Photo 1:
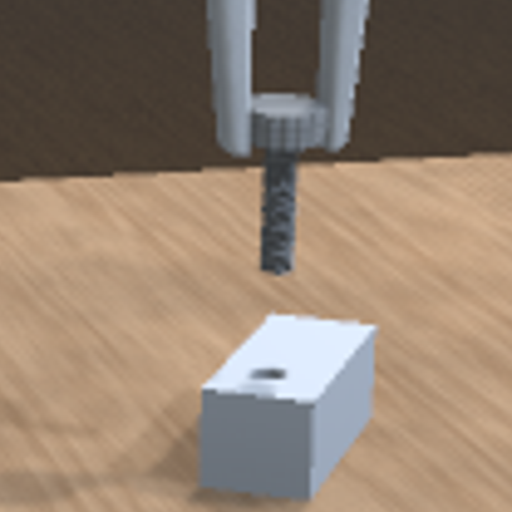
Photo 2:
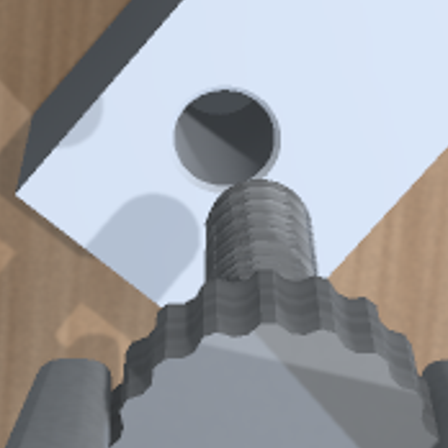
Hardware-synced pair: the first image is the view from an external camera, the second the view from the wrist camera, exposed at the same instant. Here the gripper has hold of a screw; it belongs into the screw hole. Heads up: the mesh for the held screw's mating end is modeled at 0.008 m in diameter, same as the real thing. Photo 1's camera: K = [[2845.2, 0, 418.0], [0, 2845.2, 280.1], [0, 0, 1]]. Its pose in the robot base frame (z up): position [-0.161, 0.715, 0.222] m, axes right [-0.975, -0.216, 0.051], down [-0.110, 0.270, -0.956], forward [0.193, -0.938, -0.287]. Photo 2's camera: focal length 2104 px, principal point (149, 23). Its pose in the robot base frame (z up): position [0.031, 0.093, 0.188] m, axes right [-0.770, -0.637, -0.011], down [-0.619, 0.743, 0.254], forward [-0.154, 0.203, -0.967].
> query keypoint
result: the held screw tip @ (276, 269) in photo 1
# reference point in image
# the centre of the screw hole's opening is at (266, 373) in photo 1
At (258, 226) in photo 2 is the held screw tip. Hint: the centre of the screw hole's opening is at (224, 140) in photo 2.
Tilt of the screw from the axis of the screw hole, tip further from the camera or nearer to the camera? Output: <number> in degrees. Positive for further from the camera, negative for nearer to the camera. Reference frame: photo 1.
+2.1

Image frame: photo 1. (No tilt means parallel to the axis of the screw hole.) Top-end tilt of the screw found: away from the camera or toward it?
The top end is tilted 2.1° toward the camera.

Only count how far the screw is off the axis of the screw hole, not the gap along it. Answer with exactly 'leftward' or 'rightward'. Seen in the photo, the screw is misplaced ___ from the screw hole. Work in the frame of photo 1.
rightward

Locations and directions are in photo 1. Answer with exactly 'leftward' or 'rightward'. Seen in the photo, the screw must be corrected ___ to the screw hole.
leftward

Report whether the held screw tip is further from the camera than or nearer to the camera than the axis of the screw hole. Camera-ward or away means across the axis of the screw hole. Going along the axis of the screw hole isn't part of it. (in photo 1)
Further

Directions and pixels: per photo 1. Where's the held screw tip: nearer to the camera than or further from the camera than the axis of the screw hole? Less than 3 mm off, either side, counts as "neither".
neither
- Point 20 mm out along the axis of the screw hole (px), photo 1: (269, 287)
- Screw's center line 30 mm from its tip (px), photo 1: (281, 139)
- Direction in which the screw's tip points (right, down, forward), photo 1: [-0.05, 0.95, 0.32]
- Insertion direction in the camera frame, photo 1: [-0.05, 0.96, 0.29]
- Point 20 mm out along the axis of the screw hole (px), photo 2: (230, 221)
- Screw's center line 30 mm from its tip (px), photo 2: (270, 414)
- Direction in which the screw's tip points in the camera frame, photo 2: [0.03, -0.29, 0.96]
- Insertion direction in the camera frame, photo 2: [0.01, -0.25, 0.97]
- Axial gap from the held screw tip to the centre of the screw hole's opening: 23.7 mm
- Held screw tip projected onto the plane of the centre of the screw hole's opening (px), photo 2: (247, 129)
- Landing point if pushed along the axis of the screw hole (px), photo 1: (272, 370)
